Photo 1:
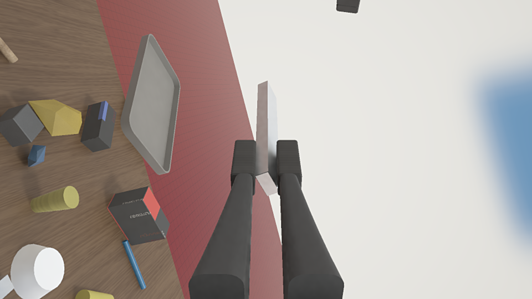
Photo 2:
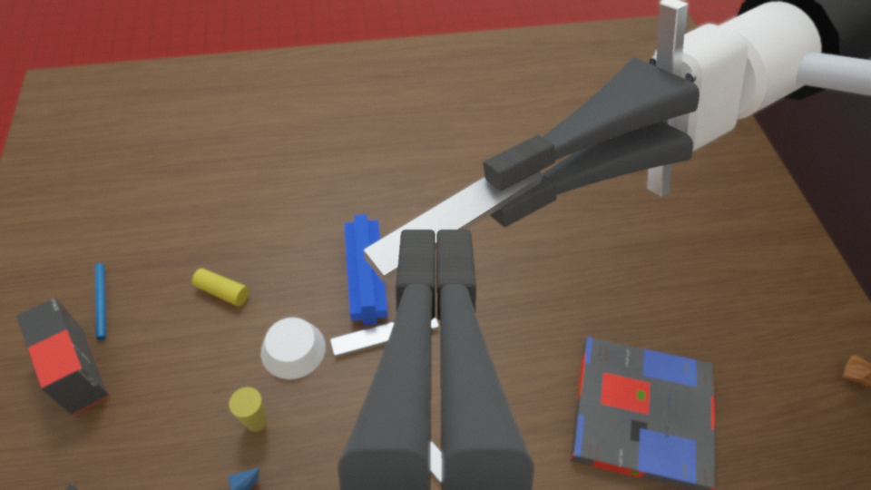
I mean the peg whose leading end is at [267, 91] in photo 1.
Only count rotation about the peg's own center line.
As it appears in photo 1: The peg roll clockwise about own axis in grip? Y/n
No
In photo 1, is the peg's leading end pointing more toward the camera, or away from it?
Away
